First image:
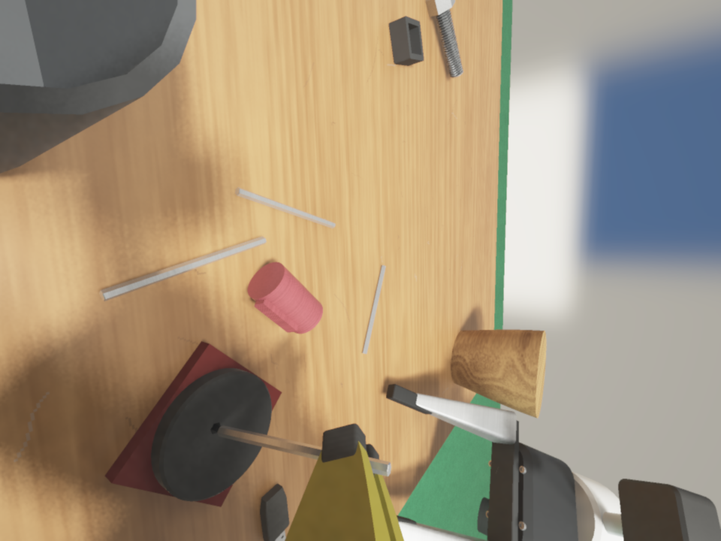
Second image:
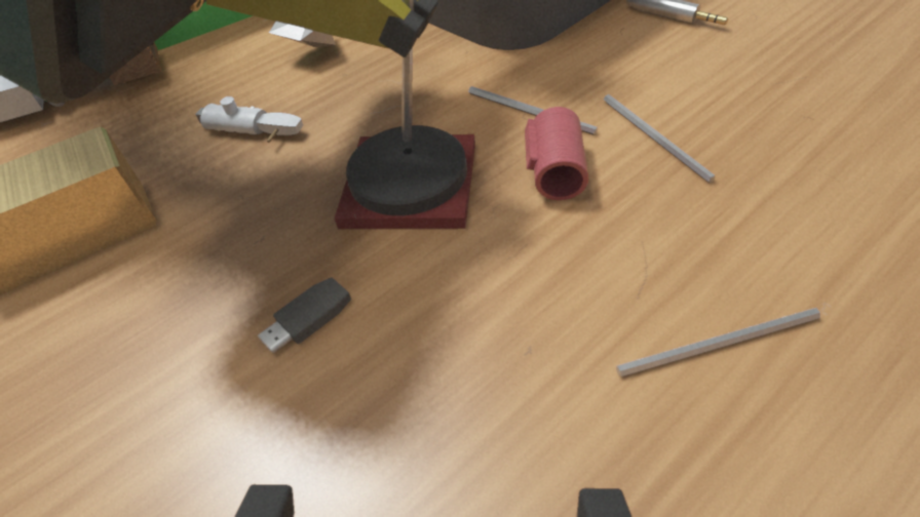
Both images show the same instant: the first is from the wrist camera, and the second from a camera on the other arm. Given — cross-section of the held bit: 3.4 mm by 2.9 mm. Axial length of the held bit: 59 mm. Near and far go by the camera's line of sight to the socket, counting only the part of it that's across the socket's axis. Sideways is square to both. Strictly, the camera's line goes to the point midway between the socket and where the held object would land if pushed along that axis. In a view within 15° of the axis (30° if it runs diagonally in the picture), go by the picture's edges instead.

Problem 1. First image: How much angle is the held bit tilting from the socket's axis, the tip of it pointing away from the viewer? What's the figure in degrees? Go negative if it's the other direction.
-6
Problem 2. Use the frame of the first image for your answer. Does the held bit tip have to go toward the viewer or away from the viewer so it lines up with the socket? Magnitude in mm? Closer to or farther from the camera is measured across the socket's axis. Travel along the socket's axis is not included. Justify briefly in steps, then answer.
The first image: tip at (220, 430), socket at (215, 428)
The second image: tip at (407, 139), socket at (408, 151)
Let g be the gap along the axis, d the offset away from the first image's camera, and s the offset downward in the first image
s ≈ -0.1 mm
In the first image it looks 1.8 mm out along the axis: 0.65 g + 0.76 d = 1.8
In the second image it looks 4.1 mm out along the axis: 0.79 g - 0.58 d + 0.21 s = 4.1
Solving: g = 4.3 mm, d = -1.3 mm
Final answer: 1.3 mm away
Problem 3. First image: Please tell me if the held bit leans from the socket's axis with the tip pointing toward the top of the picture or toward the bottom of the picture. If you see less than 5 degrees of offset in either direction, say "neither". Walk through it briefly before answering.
Tip at (220, 430)
50 mm back along its center line: (359, 462)
If it were straight, that would be at (338, 498)
The difference has a component of 42.8 px toward the top of the picture
At about 4.48 px/mm, that's 42.8 / 4.48 = 9.6 mm
Its tail end leans asin(9.6 / 50) = 11° that way, so its tip points toward the bottom of the picture
Final answer: Down
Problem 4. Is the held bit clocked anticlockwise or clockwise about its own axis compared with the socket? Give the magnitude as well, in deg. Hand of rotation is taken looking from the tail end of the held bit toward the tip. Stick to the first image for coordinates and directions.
Hard to tell from this view: somewhere between 19 degrees clockwise and 13 degrees anticlockwise. I'd look again from closer, or from another side.
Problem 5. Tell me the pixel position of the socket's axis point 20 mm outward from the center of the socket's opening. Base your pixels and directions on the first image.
(252, 449)
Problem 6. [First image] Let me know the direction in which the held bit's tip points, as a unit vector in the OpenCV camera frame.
[-0.92, 0.02, 0.38]
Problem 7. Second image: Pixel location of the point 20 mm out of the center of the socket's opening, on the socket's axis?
(398, 103)
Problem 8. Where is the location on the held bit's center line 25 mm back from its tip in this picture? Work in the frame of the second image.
(407, 83)
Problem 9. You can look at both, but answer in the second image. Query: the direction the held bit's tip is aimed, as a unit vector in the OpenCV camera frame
[-0.08, 0.55, 0.83]
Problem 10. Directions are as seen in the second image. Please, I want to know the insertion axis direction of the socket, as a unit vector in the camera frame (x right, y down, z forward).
[0.10, 0.65, 0.75]
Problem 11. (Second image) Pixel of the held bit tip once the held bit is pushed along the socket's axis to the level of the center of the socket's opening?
(409, 148)
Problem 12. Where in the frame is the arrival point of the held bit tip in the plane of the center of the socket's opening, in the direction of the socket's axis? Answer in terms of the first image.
(213, 426)
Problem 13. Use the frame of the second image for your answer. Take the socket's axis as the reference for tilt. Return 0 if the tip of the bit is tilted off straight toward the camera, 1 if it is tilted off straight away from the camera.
1
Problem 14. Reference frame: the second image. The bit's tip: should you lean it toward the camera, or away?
toward
